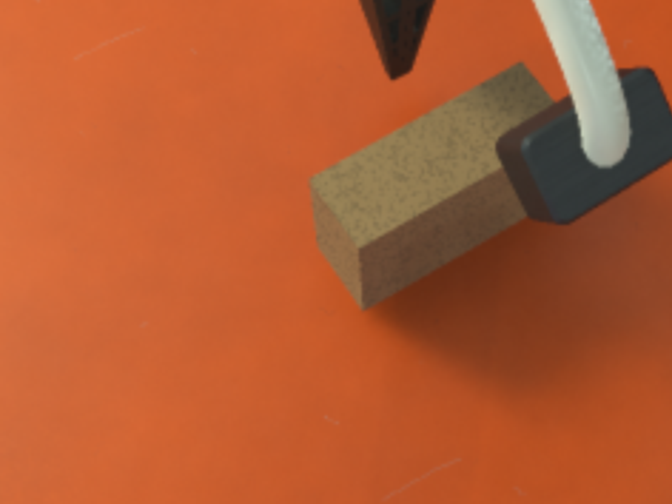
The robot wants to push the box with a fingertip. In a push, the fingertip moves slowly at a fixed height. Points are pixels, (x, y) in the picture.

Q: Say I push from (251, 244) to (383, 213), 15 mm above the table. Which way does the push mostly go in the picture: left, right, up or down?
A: right

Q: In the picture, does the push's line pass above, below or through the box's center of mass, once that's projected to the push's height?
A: Through it

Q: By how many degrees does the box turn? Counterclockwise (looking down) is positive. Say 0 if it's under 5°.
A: 0
